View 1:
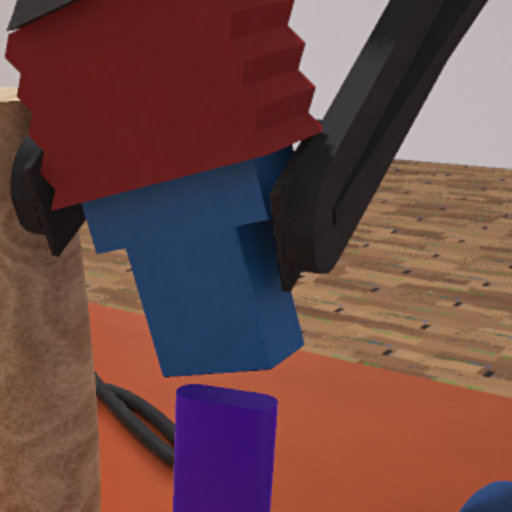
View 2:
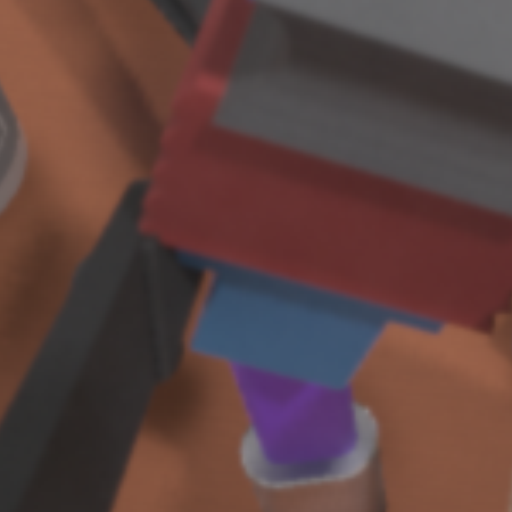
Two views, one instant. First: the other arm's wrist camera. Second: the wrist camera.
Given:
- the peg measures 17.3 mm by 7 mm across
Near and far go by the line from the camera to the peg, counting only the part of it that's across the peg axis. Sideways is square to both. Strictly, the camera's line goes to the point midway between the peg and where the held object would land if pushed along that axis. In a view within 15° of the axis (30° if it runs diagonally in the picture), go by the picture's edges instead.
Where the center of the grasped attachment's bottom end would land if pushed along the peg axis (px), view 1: (231, 388)

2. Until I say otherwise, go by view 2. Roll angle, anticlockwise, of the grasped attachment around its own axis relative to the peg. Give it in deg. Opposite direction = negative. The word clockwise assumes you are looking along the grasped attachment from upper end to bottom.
-15
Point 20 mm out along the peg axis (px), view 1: (231, 281)
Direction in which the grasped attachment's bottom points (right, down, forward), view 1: [0.30, 0.93, 0.22]
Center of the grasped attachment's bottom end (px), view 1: (232, 361)
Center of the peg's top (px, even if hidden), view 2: (280, 322)
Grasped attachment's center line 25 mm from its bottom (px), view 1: (193, 219)
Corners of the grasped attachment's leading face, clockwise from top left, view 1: (161, 378), (198, 354), (307, 344), (271, 370)

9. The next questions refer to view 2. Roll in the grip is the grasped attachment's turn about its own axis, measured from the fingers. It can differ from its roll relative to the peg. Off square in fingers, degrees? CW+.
+8°

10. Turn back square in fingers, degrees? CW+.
-8°

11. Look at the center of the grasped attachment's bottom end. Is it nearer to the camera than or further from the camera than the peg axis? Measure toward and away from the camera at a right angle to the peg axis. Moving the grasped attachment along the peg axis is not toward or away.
Nearer
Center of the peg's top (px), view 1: (226, 396)
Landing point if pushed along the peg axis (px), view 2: (281, 345)
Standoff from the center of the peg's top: 5 mm
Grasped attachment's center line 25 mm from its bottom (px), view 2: (320, 249)
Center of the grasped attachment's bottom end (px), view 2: (277, 331)

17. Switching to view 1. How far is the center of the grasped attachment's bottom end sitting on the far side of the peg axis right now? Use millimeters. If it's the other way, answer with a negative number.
3

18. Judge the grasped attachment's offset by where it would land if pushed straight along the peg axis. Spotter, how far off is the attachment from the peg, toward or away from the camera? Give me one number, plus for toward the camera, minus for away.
-3 mm
